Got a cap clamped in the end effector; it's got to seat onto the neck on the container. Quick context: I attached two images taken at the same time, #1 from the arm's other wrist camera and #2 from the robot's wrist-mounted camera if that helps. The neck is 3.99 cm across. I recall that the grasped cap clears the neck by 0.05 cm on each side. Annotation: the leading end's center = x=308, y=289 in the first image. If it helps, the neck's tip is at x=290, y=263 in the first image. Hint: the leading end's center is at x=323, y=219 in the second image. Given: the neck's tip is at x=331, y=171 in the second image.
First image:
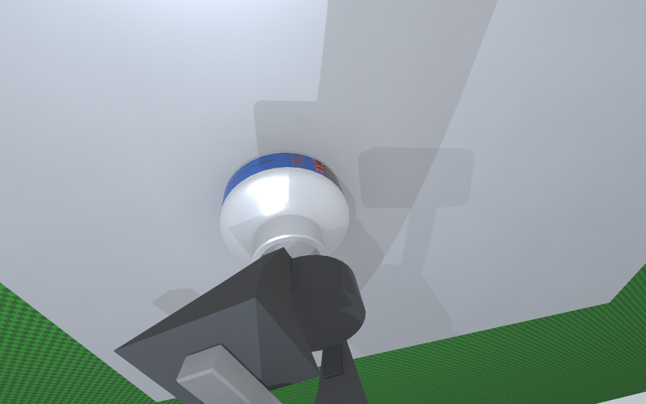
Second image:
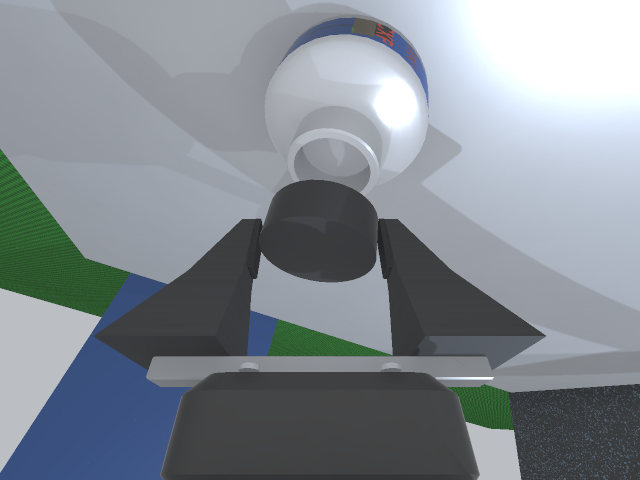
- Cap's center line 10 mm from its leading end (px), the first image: x=311, y=308
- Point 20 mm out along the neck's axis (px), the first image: x=293, y=296
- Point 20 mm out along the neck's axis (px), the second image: x=322, y=206
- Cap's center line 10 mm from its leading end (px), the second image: x=319, y=239
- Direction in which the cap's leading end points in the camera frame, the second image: [0.15, -0.81, 0.57]
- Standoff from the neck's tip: 19.9 mm
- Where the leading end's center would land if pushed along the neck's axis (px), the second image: x=331, y=185
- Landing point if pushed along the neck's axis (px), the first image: x=304, y=257
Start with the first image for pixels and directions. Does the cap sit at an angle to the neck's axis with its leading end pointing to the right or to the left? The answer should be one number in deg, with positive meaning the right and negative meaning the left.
1
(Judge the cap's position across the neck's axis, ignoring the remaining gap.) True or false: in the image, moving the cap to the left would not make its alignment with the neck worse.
True
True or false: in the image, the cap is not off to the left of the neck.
True
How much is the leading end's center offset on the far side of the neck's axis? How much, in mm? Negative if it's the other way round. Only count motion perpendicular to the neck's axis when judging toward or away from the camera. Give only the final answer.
-3.6
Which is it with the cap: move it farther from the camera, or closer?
Move it farther from the camera, 3.6 mm.
